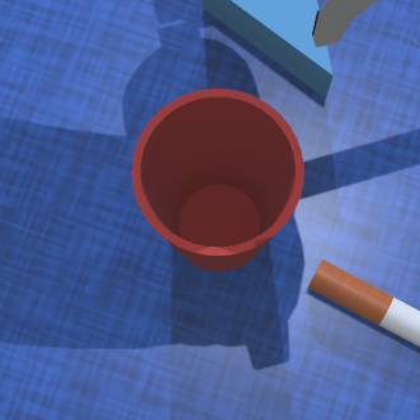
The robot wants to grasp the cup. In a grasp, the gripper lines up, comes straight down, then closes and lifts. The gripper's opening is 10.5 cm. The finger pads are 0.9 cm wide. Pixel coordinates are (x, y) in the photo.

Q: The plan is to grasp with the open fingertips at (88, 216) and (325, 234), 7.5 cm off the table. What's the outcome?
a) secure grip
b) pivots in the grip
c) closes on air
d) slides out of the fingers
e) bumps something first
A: a
